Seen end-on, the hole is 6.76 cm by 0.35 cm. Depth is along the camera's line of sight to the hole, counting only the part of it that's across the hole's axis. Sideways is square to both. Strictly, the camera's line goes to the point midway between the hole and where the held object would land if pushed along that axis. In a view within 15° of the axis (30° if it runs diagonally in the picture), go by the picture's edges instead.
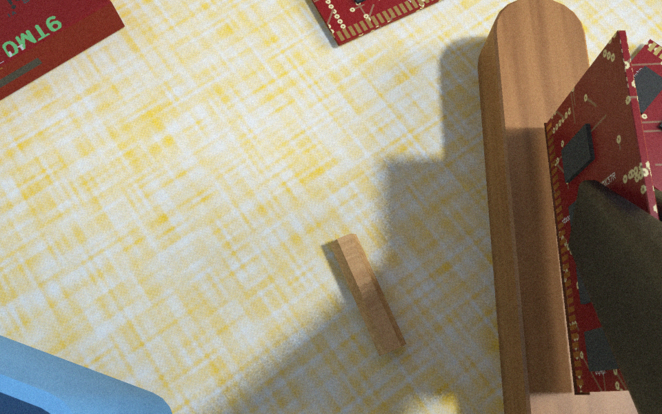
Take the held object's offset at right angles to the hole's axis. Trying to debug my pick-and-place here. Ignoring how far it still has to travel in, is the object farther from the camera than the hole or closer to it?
Closer

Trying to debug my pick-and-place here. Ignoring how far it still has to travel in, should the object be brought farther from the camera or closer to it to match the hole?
Farther

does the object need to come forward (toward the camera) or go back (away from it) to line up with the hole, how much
back, 1.2 mm
